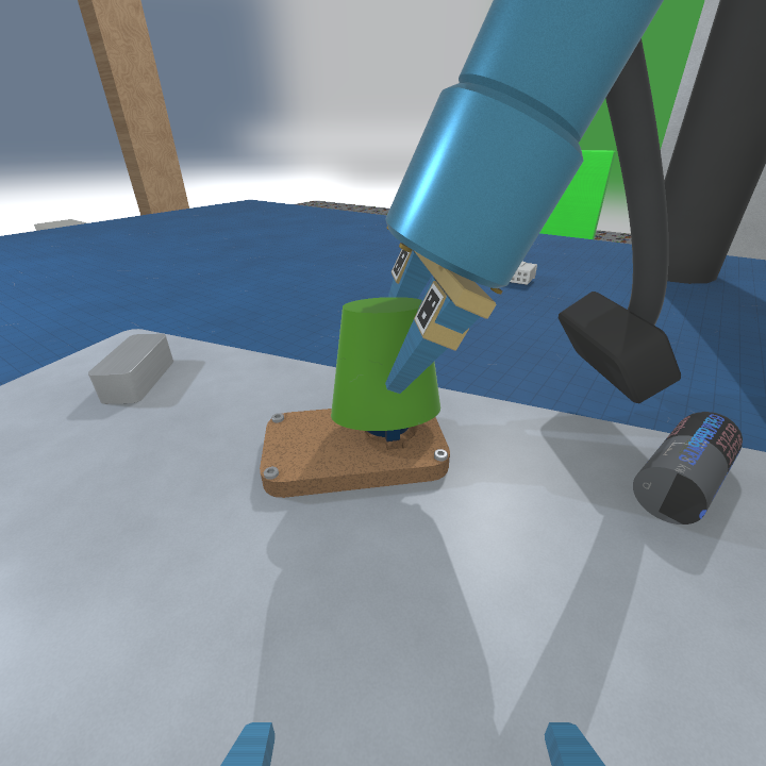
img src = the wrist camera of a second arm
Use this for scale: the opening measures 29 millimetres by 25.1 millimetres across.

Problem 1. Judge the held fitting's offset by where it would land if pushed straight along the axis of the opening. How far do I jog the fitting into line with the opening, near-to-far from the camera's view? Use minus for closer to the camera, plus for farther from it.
+2.2 mm

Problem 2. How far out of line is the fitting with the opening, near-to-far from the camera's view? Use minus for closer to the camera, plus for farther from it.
-2.2 mm

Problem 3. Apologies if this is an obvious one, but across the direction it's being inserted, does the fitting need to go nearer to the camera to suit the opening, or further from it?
further

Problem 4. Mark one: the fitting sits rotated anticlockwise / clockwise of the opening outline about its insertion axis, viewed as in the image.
anticlockwise

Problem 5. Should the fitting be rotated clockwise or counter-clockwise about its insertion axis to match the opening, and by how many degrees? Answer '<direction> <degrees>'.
clockwise 3

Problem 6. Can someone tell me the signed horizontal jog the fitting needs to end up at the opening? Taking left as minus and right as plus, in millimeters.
+2.2 mm

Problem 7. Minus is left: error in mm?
-2.2 mm

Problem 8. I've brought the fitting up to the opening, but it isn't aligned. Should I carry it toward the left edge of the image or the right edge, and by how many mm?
The right edge, 2.2 mm

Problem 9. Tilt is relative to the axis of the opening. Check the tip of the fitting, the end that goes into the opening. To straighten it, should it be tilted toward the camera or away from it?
Away from it

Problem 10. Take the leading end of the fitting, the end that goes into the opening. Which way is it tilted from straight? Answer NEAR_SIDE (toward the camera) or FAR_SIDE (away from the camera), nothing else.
NEAR_SIDE
